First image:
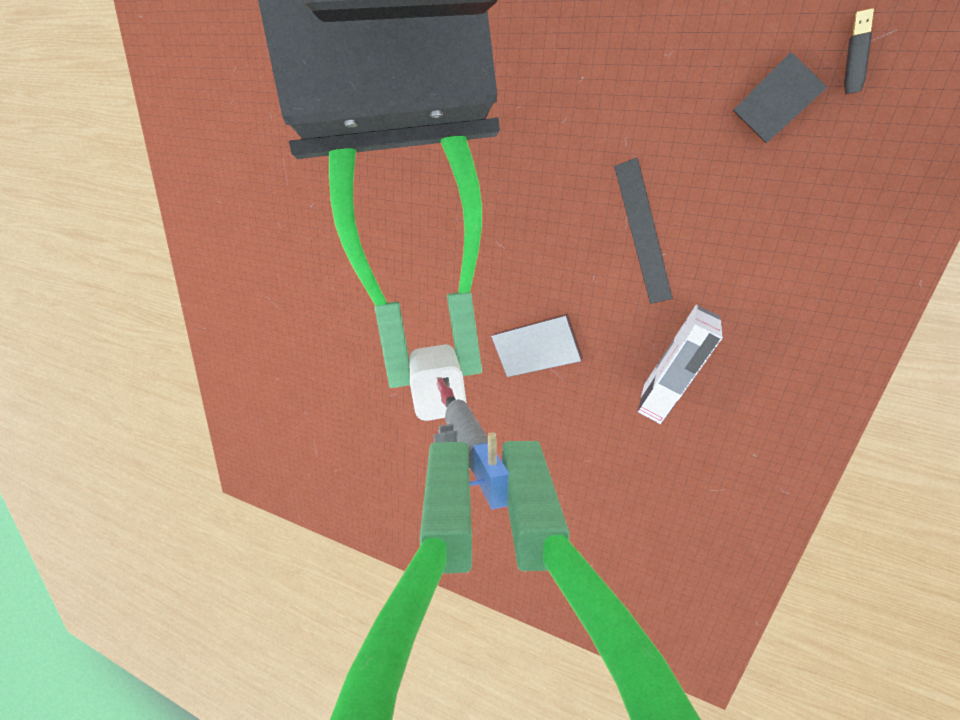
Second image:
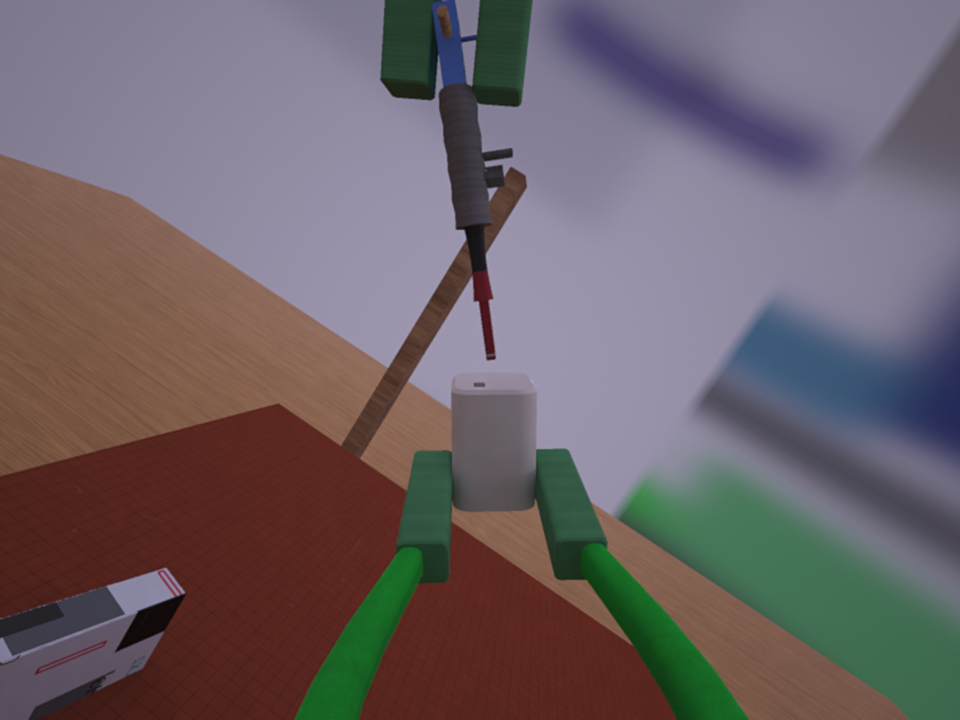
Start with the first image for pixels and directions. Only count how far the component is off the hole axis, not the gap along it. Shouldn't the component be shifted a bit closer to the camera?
No
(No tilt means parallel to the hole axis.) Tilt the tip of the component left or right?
Right
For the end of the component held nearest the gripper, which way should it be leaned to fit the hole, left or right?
left
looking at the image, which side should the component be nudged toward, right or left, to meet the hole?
right
